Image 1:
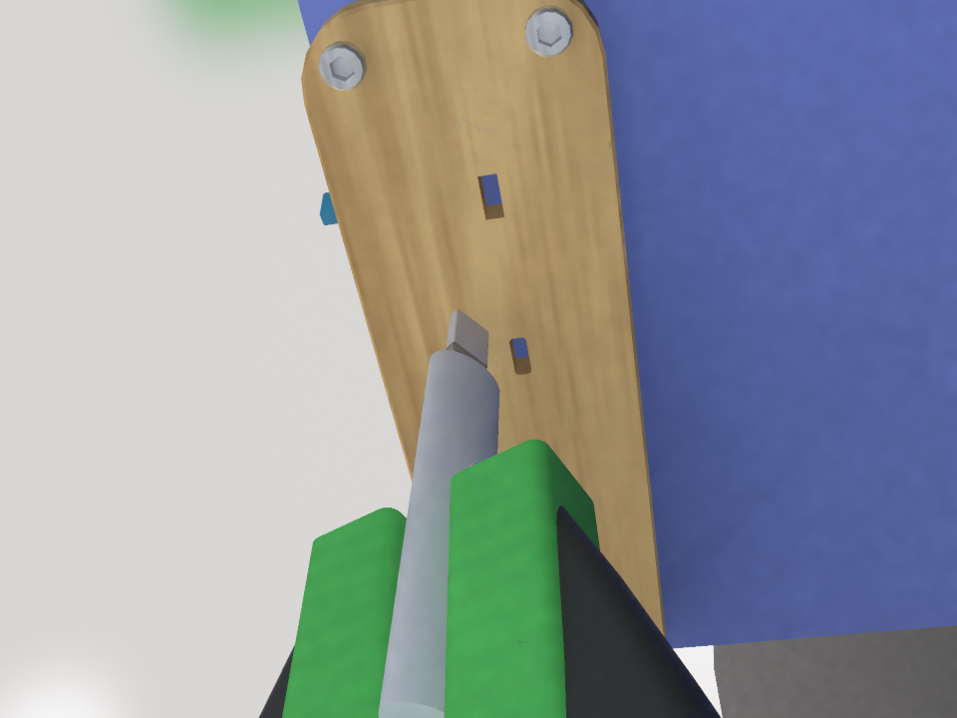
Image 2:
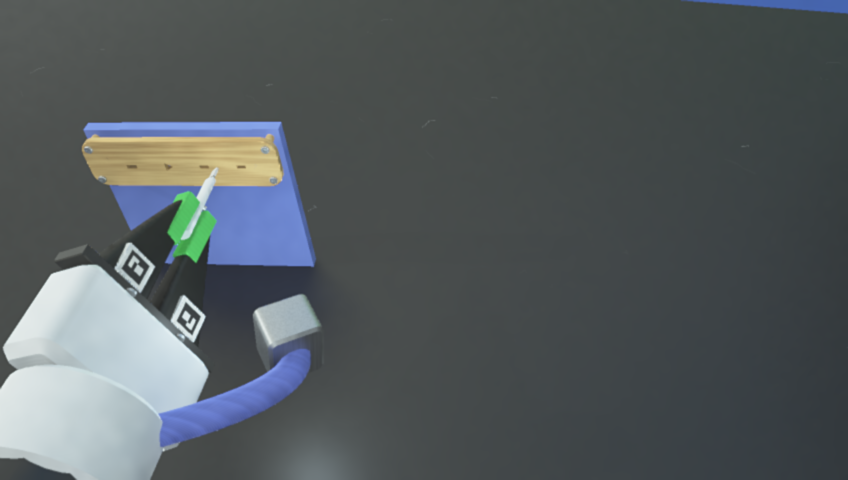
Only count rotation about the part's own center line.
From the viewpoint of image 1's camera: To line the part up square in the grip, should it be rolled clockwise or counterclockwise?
Clockwise

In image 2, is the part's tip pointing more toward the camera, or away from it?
Away

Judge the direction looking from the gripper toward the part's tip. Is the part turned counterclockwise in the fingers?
Yes

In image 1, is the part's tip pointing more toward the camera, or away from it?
Away
